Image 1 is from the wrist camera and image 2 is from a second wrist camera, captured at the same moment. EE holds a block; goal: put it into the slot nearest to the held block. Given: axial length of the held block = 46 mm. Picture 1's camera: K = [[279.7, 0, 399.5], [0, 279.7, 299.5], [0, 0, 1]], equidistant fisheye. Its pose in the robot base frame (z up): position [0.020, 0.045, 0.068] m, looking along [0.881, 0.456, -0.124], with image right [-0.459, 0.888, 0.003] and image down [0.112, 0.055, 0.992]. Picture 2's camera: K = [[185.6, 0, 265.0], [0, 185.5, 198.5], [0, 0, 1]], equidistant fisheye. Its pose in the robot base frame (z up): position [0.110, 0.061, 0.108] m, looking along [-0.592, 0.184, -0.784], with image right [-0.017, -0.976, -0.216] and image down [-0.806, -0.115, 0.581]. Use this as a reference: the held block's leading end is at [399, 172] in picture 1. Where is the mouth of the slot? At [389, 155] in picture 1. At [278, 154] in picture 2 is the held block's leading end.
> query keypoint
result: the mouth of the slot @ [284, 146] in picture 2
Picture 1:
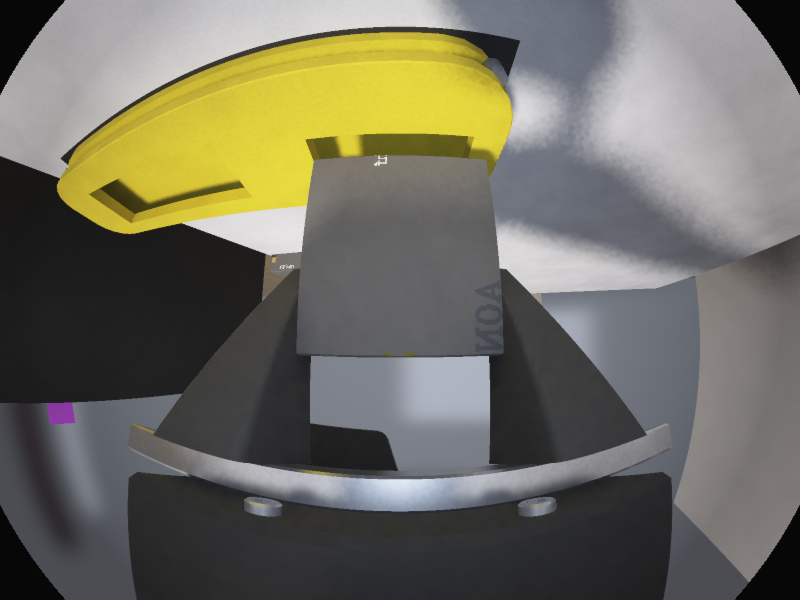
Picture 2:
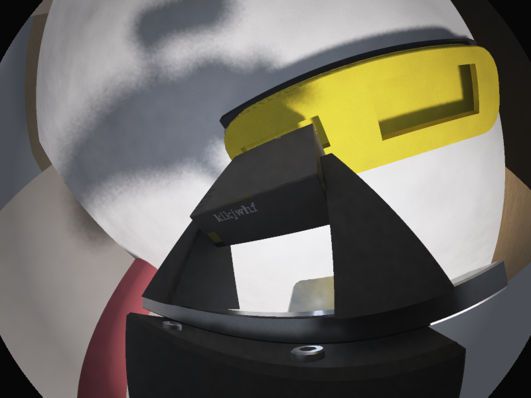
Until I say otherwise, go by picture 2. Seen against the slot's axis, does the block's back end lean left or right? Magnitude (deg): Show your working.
Leading end at [278, 154]
30 mm back along its center line: [265, 189]
If it were straight, that would be at [268, 195]
The difference has a component of 4.3 px left
At about 2.93 px/mm, that's 4.3 / 2.93 = 1.5 mm
Its back end leans asin(1.5 / 30) = 3° that way, so its leading end points right
Final answer: left, 3°
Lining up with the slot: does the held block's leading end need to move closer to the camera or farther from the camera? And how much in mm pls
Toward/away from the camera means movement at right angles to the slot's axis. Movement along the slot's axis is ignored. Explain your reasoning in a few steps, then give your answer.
Picture 2: leading end at [278, 154], slot at [284, 146]
Picture 1: leading end at [399, 172], slot at [389, 155]
Let g be the gap along the axis, d the offset away from picture 2's camera, and s the offset to the right in picture 2
s ≈ -2.1 mm
In picture 2 it looks 4.2 mm out along the axis: 0.44 g + 0.9 d + 0.02 s = 4.2
In picture 1 it looks 4.4 mm out along the axis: 0.73 g - 0.56 d - 0.39 s = 4.4
Solving: g = 6.2 mm, d = 1.7 mm
Final answer: closer, 1.7 mm
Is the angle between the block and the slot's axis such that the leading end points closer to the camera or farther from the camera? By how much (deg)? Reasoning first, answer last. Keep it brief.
If it were straight, the block would be seen about 29° from end-on
It's seen about 25° from end-on
Its back end leans 29 - 25 = 4° closer to the camera, so its leading end points farther from the camera
Final answer: farther, 4°
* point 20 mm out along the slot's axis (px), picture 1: [388, 217]
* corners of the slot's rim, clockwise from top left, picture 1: [305, 139], [474, 136], [462, 176], [320, 178]
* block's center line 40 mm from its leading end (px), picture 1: [399, 330]
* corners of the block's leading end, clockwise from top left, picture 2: [235, 156], [312, 122], [325, 153], [250, 180]
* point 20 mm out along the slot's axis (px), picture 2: [280, 167]
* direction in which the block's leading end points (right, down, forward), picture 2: [0.20, -0.60, 0.77]
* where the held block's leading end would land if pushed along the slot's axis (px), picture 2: [279, 148]
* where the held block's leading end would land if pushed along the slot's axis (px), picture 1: [399, 155]
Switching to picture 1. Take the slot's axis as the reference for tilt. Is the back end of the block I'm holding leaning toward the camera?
No.
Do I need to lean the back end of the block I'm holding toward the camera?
Yes.
